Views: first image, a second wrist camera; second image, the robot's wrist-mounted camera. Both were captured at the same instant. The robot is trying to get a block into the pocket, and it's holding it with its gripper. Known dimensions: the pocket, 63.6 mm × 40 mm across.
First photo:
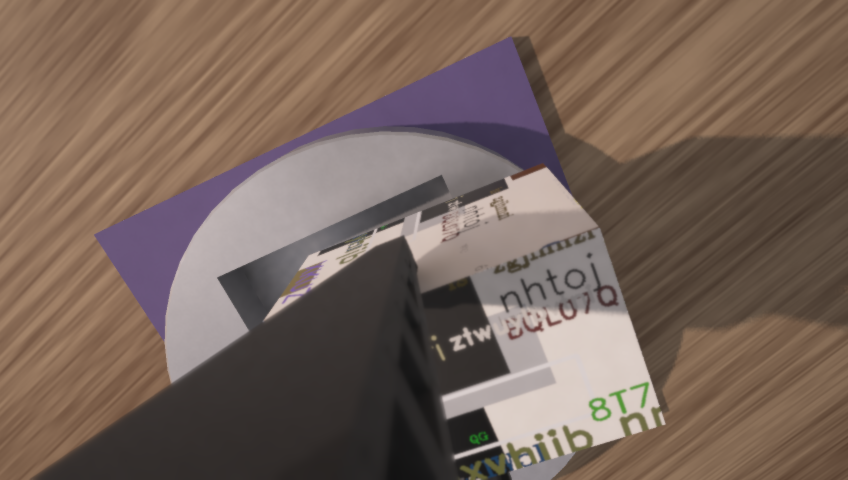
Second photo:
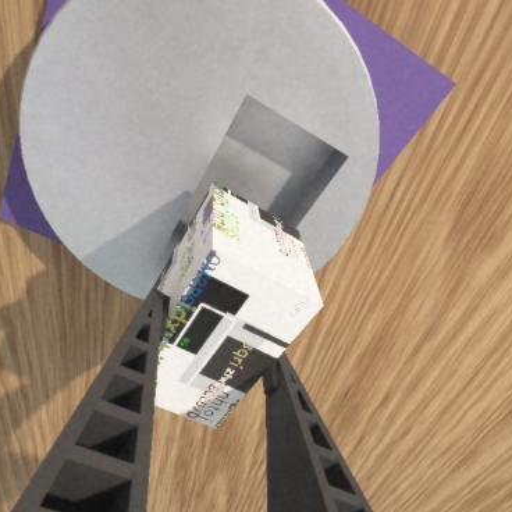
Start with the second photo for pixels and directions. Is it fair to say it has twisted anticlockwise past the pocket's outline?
No
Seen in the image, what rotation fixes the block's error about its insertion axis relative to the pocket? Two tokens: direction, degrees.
anticlockwise 2
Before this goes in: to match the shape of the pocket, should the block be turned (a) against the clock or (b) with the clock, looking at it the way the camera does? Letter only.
a
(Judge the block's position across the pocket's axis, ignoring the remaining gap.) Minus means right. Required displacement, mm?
-12.2 mm
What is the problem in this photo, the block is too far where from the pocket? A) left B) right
A
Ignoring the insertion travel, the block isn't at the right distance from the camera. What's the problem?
It's too far from the camera.
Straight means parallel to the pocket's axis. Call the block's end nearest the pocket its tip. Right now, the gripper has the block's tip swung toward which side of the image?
Left
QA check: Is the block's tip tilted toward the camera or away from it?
The tip is tilted 5° away from the camera.
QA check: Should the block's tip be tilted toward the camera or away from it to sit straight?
The tip should be tilted 5° toward the camera.
